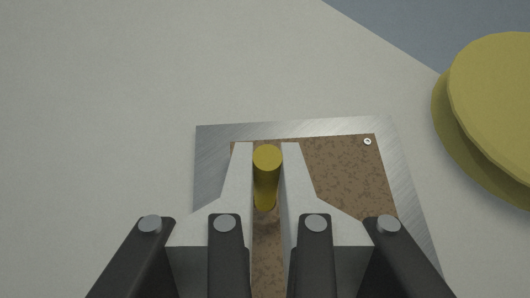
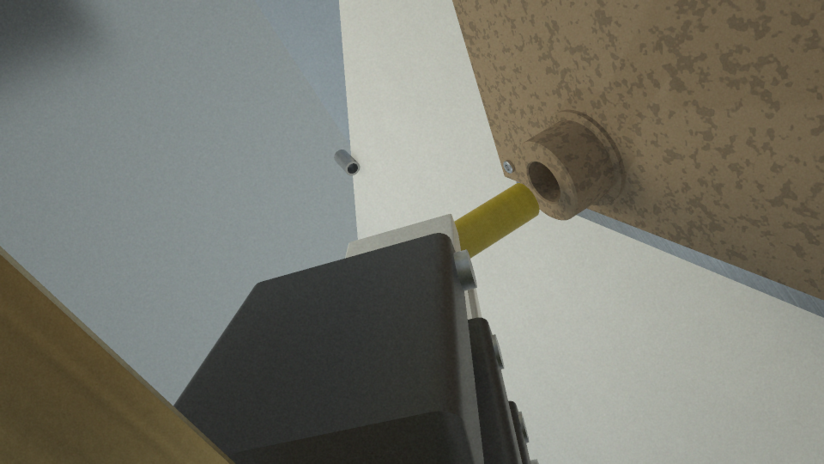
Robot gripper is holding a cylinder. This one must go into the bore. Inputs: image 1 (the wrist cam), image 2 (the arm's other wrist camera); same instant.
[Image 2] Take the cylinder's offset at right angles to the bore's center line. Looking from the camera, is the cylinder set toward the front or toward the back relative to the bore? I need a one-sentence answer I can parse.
It is set toward the front.

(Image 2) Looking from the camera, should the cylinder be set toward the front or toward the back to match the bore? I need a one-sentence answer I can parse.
It should be set toward the back.

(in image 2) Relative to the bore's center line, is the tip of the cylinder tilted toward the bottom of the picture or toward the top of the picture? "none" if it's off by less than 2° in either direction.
none
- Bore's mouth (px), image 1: (264,200)
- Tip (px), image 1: (264,201)
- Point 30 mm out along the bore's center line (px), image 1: (265,174)
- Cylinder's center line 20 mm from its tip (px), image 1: (265,184)
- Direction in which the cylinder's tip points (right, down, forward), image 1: [-0.02, 0.46, 0.89]
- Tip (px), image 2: (526,200)
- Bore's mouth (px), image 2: (542,182)
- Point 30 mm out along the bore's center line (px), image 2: (435,250)
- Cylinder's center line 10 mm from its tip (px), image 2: (490,222)
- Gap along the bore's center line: 7 mm
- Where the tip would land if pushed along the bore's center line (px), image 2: (549,185)
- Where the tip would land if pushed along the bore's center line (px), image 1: (264,205)

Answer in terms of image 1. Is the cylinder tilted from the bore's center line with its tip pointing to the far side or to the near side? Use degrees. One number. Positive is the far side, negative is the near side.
0

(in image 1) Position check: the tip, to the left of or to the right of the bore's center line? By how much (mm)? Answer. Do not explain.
0 mm

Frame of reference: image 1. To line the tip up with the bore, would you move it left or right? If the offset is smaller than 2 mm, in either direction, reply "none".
none
